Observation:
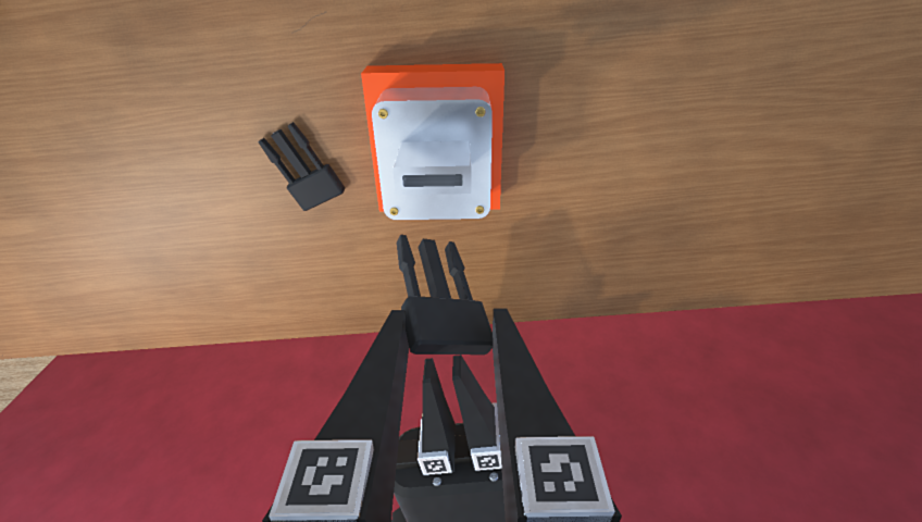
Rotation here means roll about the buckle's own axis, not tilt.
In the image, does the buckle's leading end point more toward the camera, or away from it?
Away
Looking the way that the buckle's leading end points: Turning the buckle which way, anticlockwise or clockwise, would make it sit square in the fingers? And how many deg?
Anticlockwise, 27°
